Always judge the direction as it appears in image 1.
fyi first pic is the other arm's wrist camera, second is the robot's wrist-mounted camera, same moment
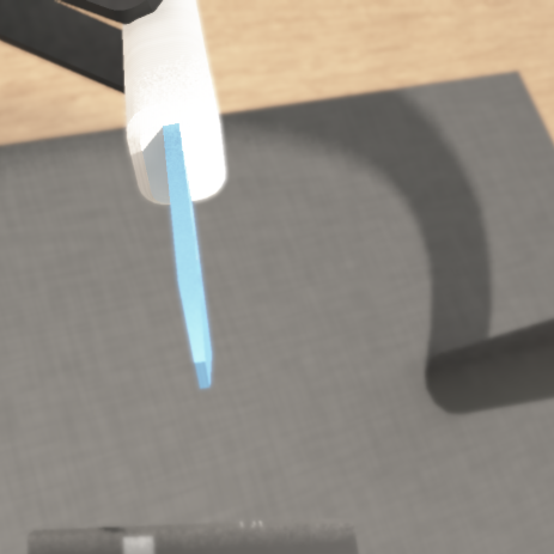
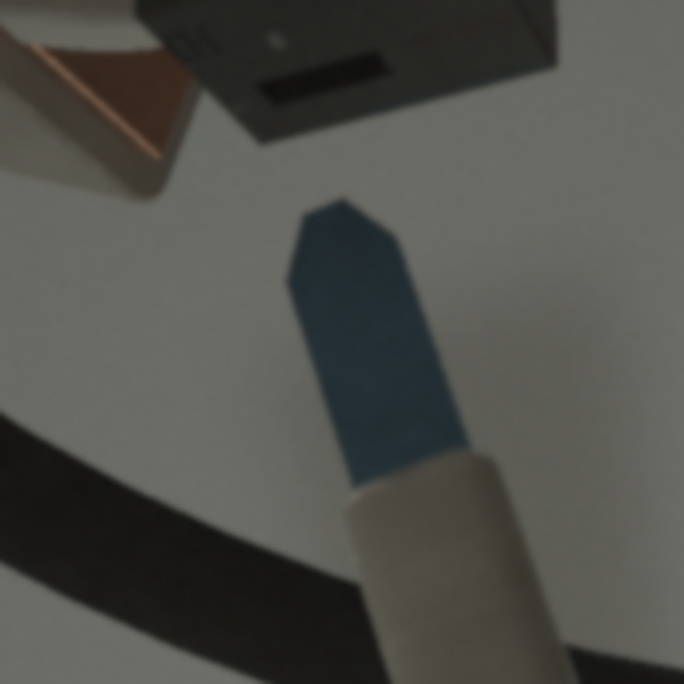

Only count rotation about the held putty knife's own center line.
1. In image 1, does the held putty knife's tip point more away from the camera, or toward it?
toward

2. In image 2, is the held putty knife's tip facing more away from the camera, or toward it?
away

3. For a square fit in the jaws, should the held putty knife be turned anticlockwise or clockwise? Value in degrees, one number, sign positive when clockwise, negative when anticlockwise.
-11
